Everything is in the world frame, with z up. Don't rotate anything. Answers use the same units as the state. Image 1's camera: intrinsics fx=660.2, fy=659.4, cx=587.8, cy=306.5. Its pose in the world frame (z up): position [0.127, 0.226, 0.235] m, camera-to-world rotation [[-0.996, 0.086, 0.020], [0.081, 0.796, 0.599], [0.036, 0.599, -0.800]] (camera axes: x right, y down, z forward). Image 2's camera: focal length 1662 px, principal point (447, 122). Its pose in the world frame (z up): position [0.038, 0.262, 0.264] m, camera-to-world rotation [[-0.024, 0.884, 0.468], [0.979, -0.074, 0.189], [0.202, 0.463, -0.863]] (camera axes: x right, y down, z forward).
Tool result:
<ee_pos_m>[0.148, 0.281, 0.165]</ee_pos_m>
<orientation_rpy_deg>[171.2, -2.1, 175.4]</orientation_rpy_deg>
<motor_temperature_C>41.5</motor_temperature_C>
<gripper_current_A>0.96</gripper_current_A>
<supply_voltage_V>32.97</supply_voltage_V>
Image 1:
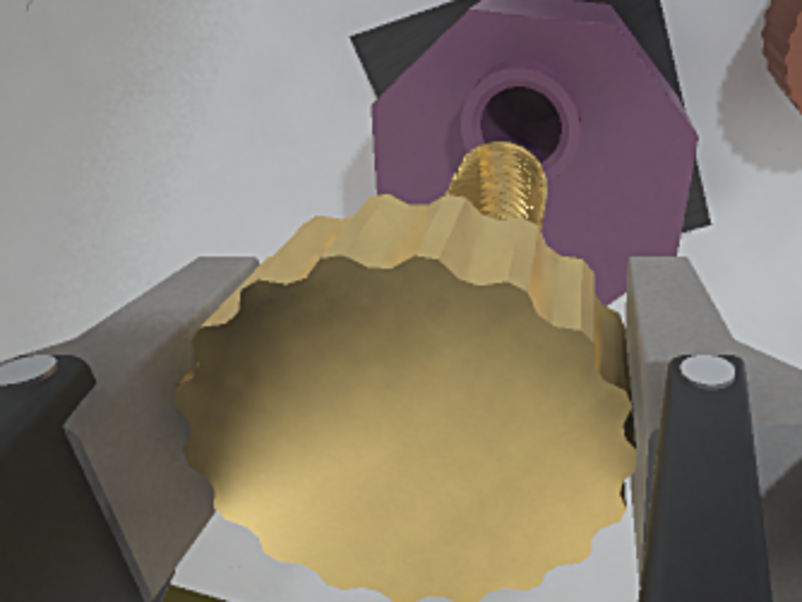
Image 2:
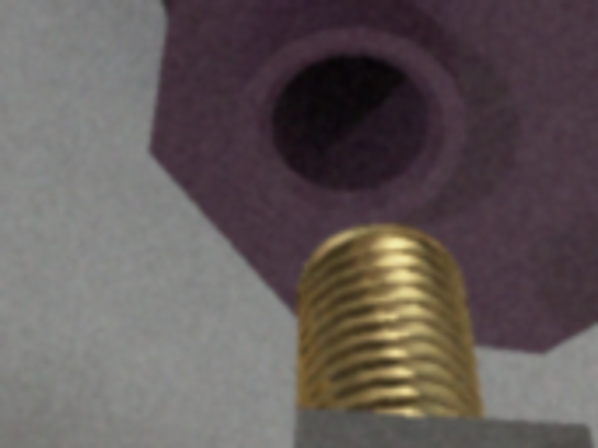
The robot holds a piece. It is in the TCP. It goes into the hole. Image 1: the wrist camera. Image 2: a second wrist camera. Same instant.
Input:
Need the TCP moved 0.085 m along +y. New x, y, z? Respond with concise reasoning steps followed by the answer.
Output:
Now at [0.148, 0.281, 0.165]
Move by [0.000, 0.085, 0.000]
x: 0.148 + 0.000 = 0.148
y: 0.281 + 0.085 = 0.366
z: 0.165 + 0.000 = 0.165
Answer: [0.148, 0.366, 0.165]
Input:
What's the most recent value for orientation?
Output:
[171.2, -2.1, 175.4]
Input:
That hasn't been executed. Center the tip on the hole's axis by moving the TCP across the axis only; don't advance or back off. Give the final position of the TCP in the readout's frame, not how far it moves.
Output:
[0.147, 0.279, 0.165]
